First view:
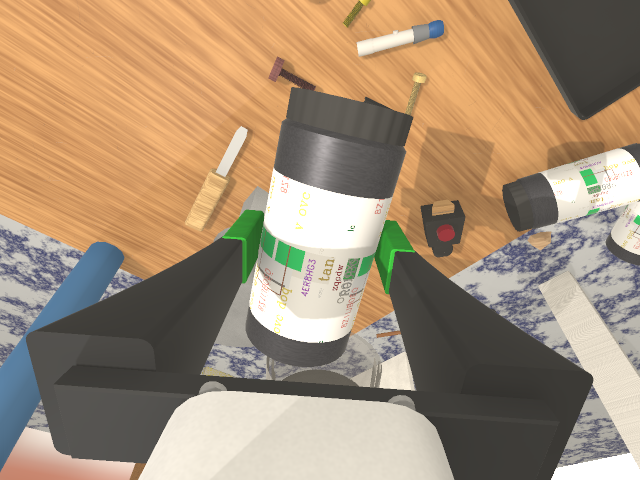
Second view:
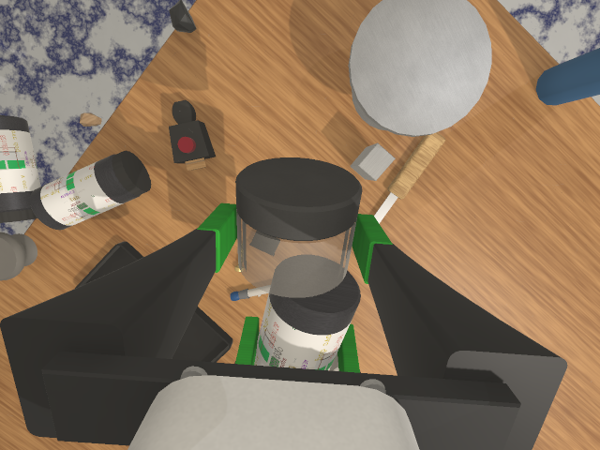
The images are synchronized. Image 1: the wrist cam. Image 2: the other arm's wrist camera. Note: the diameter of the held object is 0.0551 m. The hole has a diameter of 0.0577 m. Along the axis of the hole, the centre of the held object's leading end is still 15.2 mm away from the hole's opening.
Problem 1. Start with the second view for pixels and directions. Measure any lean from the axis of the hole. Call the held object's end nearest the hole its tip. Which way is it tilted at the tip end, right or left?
right
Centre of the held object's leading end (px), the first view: (296, 333)
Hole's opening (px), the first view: (324, 358)
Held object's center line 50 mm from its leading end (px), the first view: (316, 249)
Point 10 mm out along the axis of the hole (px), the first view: (325, 343)
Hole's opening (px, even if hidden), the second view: (293, 259)
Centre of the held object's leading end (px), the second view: (318, 280)
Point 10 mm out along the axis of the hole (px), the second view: (292, 272)
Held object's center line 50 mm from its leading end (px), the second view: (300, 334)
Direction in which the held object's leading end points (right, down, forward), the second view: [0.22, -0.83, -0.52]
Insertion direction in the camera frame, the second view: [0.07, -0.85, -0.52]
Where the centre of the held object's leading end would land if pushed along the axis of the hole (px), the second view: (321, 261)
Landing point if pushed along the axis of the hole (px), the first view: (295, 356)

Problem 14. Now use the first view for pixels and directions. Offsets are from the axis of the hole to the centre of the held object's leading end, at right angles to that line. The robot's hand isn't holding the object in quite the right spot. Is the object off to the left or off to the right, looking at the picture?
It's off to the left.
